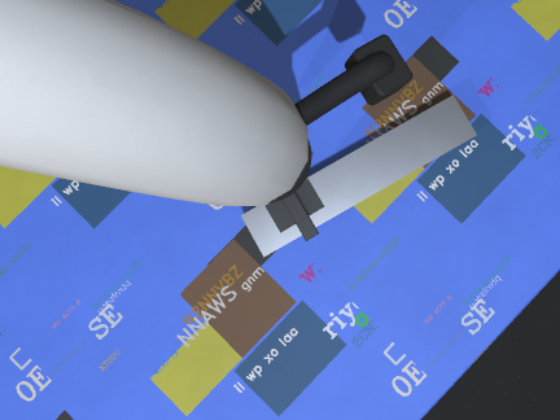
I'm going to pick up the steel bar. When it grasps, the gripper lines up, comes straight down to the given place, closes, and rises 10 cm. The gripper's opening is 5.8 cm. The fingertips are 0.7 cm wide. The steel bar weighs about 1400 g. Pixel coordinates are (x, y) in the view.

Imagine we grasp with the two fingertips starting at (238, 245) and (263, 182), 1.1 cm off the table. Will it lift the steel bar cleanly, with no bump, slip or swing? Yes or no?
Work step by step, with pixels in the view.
Way in: clear.
The fingers overlap it by 1.1 cm from their tips.
They meet a corner or a slope.
That's too steep for friction to hold.
Answer: No
